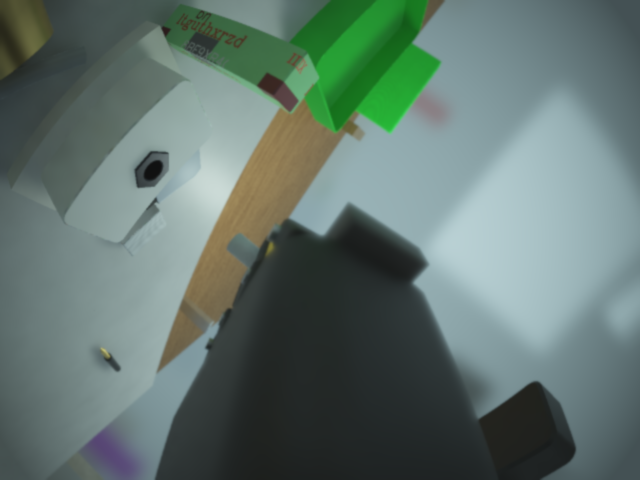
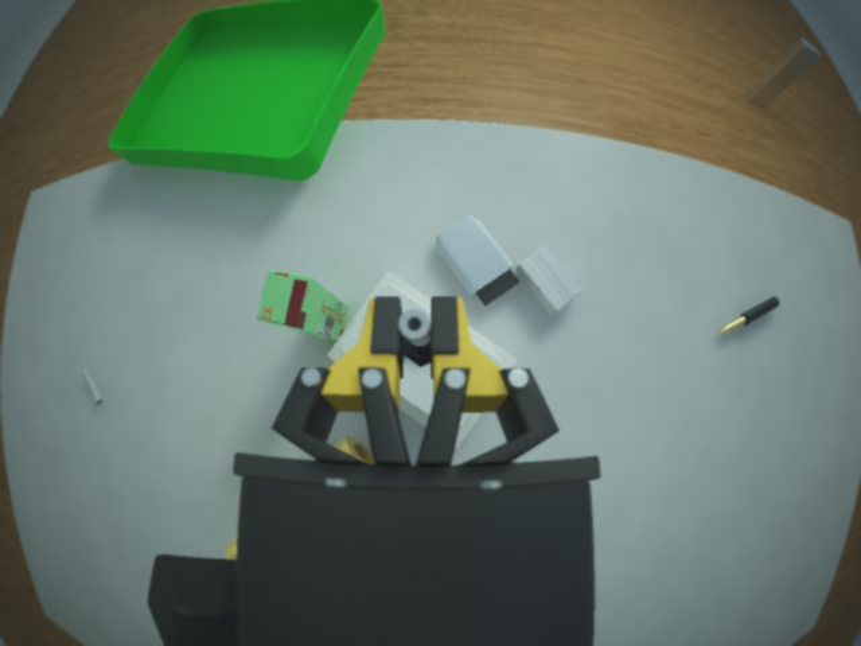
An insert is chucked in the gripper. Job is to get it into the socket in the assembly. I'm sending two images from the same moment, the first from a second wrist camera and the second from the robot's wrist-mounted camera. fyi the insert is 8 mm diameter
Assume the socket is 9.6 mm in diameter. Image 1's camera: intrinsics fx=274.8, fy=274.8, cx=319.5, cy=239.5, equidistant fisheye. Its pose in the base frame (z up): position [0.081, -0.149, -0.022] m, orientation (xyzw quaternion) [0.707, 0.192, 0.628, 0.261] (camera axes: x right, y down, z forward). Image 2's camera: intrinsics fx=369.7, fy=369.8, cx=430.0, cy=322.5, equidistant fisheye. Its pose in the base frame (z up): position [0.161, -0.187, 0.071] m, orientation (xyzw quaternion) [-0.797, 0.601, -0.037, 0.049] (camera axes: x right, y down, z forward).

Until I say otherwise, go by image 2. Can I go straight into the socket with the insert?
Not yet. Move the insert 1.2 mm down in the image. Then guide it straight in.

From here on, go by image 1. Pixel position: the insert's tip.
(234, 241)

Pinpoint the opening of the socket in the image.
(153, 170)

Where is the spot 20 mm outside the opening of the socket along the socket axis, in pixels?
(181, 197)

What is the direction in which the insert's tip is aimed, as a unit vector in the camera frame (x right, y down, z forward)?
[-0.79, -0.60, 0.09]

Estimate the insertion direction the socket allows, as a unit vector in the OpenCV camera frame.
[-0.79, -0.61, 0.07]

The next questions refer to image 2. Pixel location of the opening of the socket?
(422, 346)

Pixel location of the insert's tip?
(419, 334)

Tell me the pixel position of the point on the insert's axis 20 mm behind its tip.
(416, 328)

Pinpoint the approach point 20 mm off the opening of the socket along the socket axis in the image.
(421, 343)

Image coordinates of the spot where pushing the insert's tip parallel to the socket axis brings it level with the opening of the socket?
(422, 343)

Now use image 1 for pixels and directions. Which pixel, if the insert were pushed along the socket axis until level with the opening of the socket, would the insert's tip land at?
(155, 170)
